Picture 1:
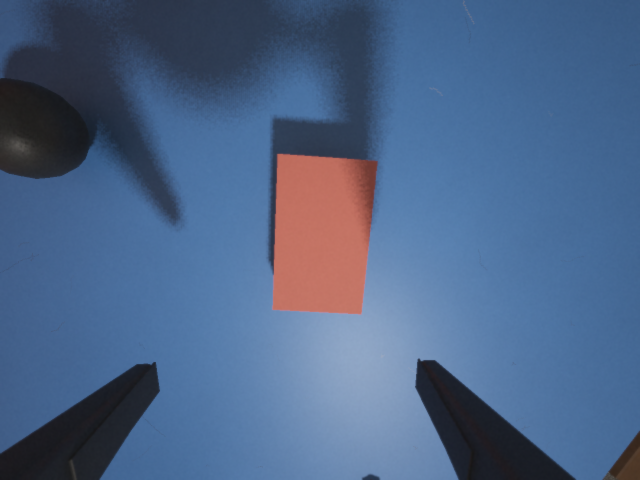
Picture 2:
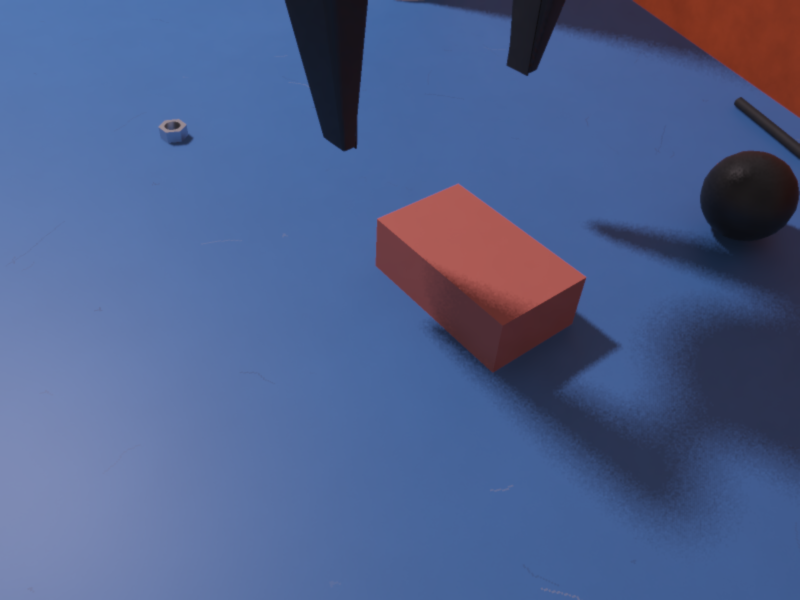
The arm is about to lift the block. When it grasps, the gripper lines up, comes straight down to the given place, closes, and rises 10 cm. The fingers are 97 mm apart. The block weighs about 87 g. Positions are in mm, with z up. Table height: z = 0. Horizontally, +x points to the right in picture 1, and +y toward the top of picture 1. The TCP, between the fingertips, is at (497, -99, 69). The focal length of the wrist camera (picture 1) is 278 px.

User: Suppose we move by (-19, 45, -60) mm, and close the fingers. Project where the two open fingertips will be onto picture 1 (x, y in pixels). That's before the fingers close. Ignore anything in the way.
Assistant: (172, 230) and (349, 229)

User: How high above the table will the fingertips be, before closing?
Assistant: 9 mm

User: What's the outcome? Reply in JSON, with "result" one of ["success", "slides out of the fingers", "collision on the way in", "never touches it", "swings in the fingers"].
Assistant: {"result": "collision on the way in"}
